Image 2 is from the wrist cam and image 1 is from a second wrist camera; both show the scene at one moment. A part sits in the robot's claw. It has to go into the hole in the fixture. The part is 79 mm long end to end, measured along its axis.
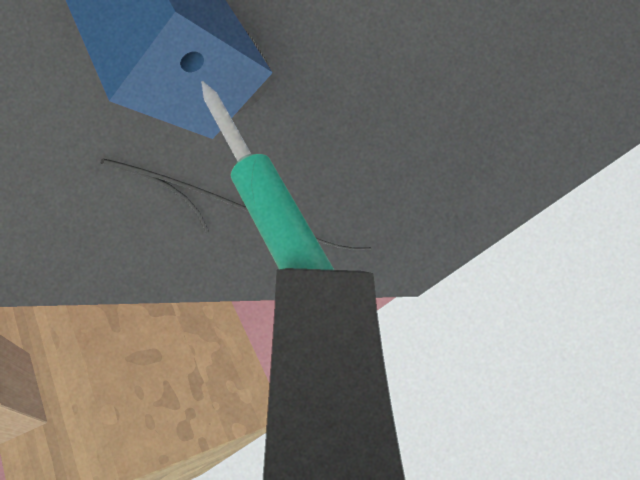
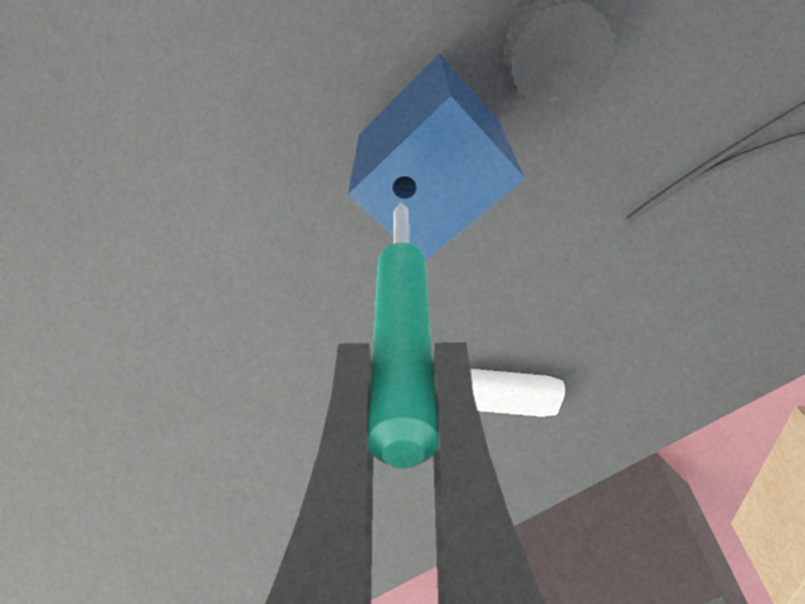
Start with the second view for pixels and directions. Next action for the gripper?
It's lined up and straight, so push it straight in.
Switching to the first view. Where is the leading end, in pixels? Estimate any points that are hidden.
x=202, y=82
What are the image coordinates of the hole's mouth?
x=192, y=62
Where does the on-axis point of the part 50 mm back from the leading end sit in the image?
x=293, y=245
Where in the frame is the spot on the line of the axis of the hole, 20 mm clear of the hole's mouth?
x=222, y=117
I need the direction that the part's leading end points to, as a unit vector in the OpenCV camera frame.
[-0.47, -0.80, 0.37]
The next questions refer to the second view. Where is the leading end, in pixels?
x=401, y=203
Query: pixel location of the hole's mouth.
x=404, y=187
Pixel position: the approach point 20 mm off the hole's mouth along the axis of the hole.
x=405, y=222
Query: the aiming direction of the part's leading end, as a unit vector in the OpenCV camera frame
[-0.01, -0.56, 0.83]
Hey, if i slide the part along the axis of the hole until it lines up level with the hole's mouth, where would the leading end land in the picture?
x=401, y=189
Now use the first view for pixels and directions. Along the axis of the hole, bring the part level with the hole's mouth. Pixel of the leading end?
x=190, y=59
